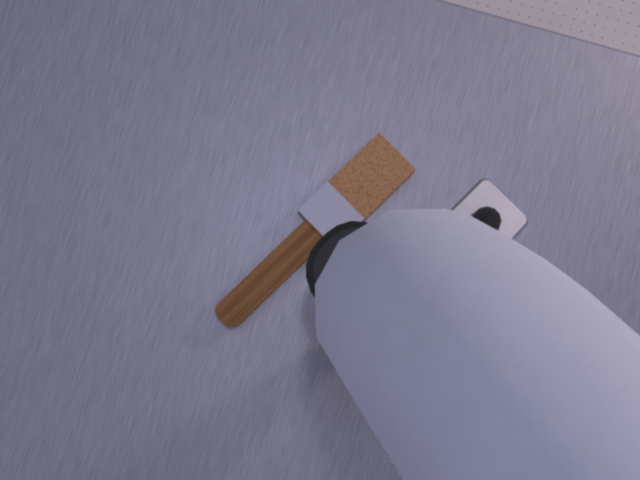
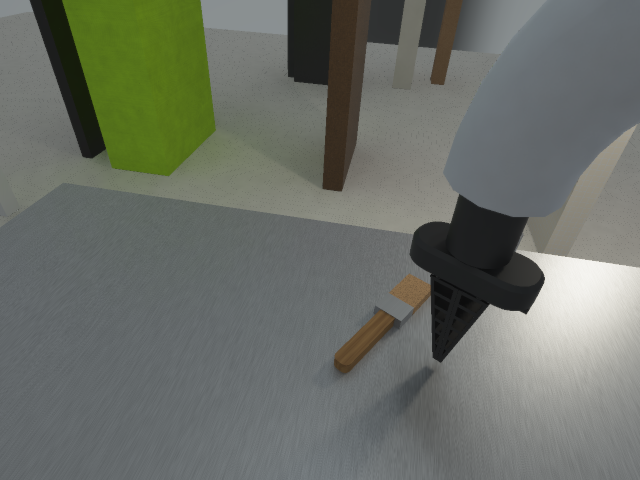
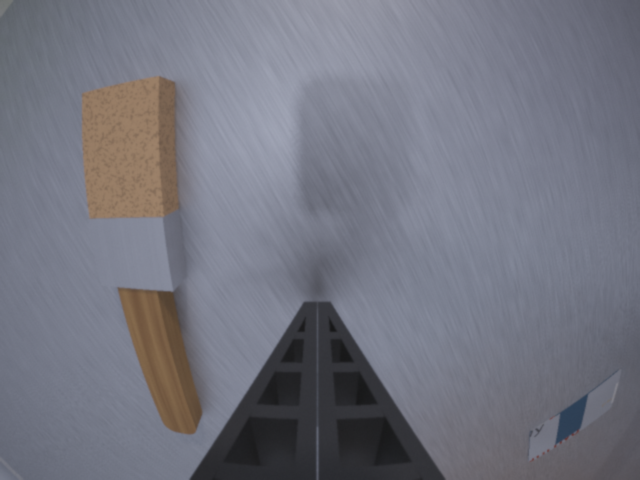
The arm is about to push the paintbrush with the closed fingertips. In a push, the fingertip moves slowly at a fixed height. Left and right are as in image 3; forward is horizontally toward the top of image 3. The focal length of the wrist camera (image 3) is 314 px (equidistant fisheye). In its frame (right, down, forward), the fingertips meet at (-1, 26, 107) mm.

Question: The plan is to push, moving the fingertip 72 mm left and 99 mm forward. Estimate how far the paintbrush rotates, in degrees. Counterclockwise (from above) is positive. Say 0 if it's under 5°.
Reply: 12
